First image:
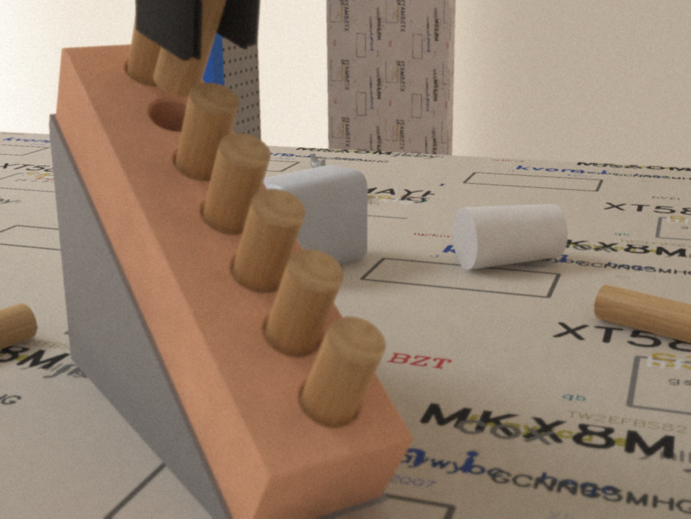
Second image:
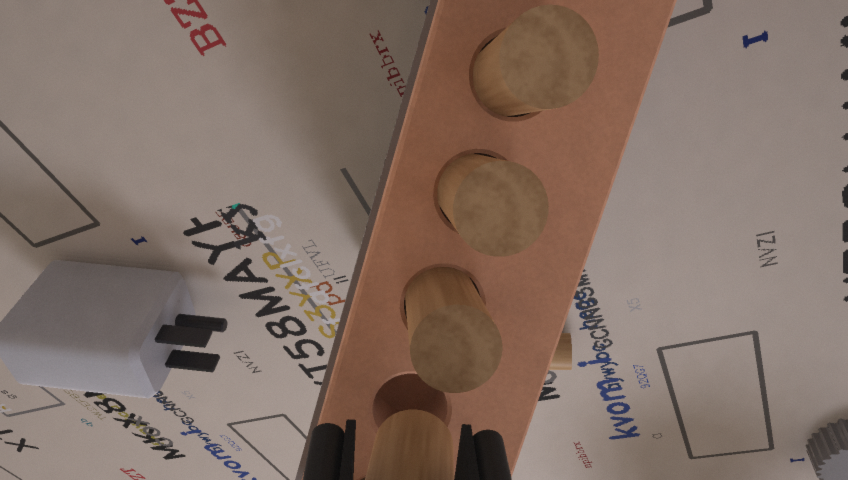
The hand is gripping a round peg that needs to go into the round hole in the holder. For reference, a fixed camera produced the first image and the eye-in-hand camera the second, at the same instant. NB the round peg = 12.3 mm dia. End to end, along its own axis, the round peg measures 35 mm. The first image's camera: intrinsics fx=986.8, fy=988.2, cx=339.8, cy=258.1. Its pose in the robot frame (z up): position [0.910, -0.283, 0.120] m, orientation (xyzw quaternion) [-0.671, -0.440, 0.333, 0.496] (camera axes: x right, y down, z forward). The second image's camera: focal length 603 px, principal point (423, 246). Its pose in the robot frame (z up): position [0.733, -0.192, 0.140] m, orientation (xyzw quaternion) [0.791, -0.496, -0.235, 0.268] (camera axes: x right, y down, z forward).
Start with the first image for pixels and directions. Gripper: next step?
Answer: Swing the round peg's rear end 4° left and 4° toward the camera, pivoting on its leading end. Shift the round peg 0.9 mm right and 0.6 mm toward the camera. Then push it straight in.
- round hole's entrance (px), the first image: (173, 114)
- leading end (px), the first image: (176, 82)
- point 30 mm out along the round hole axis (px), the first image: (192, 20)
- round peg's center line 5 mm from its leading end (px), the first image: (180, 66)
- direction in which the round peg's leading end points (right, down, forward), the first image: [-0.34, 0.71, 0.62]
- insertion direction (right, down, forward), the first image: [-0.27, 0.68, 0.68]
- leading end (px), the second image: (413, 446)
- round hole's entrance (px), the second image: (410, 410)
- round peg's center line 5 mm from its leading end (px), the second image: (411, 463)
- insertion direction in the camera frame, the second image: [-0.05, -0.18, 0.98]
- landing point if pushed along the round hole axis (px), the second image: (411, 416)
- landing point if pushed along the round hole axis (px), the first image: (170, 112)
